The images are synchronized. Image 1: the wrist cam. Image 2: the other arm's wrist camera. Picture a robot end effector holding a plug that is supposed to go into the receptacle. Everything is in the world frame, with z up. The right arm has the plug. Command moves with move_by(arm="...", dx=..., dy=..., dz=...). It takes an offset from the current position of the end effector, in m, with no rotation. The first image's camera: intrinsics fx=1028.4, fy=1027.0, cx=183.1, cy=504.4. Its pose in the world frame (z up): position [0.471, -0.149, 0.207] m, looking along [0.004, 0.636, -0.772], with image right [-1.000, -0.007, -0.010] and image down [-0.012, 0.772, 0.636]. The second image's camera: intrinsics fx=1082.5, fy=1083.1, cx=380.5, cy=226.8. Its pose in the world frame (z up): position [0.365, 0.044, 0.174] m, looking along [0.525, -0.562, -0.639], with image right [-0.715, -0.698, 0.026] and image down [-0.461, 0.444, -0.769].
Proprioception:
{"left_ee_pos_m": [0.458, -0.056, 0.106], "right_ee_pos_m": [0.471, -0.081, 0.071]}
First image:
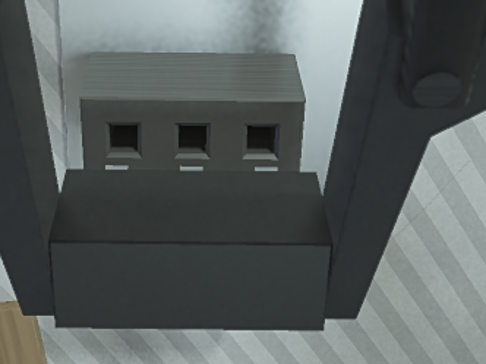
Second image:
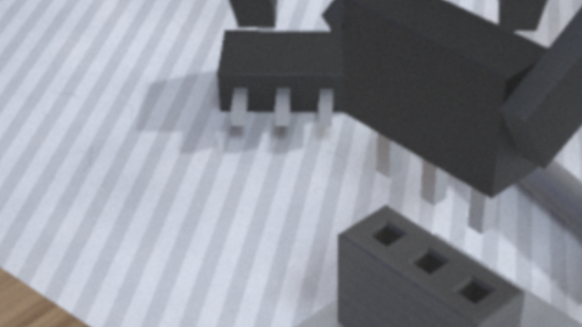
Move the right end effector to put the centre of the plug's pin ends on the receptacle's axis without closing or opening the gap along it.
move_by(arm="right", dx=0.000, dy=0.000, dz=0.000)

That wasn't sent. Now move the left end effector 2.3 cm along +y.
move_by(arm="left", dx=0.000, dy=0.023, dz=0.000)
